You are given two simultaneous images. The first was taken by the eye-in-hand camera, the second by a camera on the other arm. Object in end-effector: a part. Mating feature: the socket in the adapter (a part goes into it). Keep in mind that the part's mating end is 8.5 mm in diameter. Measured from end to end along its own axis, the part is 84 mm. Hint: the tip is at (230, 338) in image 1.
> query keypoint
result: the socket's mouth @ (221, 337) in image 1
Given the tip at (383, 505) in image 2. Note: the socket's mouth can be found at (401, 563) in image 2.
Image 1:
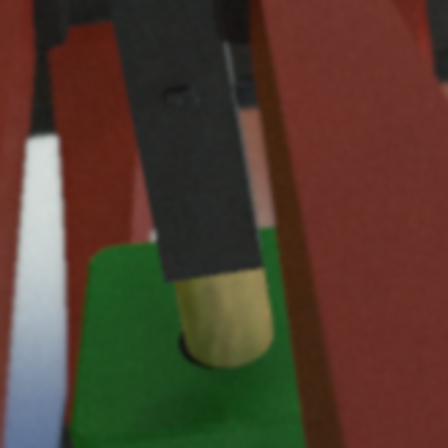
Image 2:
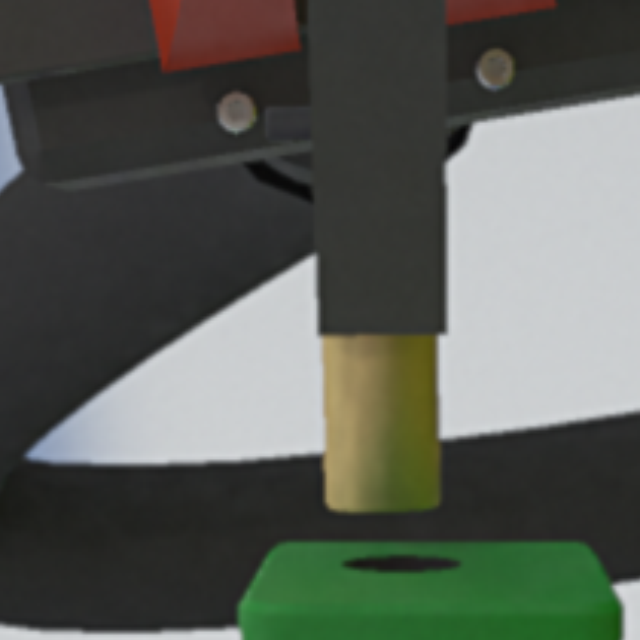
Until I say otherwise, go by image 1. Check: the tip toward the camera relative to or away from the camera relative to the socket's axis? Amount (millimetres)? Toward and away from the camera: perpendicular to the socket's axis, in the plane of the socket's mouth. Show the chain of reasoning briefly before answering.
Image 1: tip at (230, 338), socket at (221, 337)
Image 2: tip at (383, 505), socket at (401, 563)
Let g be the gap along the axis, d the offset away from image 1's camera, and s the offset to the right in image 1
s ≈ 0.8 mm
In image 1 it looks -0.3 mm out along the axis: 0.78 g + 0.62 d = -0.3
In image 2 it looks 4.3 mm out along the axis: 0.99 g - 0.14 d - 0.02 s = 4.3
Solving: g = 3.6 mm, d = -5.1 mm
So: Toward, 5.1 mm

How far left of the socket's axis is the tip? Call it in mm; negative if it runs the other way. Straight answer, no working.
-0.8
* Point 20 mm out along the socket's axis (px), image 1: (187, 167)
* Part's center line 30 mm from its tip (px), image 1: (179, 67)
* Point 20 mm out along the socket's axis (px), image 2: (400, 274)
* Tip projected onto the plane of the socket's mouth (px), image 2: (383, 554)
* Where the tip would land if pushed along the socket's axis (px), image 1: (236, 369)

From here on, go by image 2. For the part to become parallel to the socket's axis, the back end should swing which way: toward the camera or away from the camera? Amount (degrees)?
0°

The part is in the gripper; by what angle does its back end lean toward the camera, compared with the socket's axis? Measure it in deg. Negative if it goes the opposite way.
0

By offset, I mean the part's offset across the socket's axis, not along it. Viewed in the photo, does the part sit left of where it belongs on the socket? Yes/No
Yes
